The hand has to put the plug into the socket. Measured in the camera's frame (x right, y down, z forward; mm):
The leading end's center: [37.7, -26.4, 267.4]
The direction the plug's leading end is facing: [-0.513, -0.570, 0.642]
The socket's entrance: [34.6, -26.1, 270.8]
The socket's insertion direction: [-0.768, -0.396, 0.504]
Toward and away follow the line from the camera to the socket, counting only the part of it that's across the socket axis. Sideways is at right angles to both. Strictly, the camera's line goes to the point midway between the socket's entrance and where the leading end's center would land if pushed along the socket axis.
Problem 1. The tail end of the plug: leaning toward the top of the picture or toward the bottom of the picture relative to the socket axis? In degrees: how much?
Down, 14°

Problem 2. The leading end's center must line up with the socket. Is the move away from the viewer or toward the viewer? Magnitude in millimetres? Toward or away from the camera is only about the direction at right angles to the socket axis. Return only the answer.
Away, 1.3 mm

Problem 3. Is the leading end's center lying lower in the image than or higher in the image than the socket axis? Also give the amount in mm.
Higher, 2.0 mm

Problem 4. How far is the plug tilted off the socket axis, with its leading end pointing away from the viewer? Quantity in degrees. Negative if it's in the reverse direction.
14
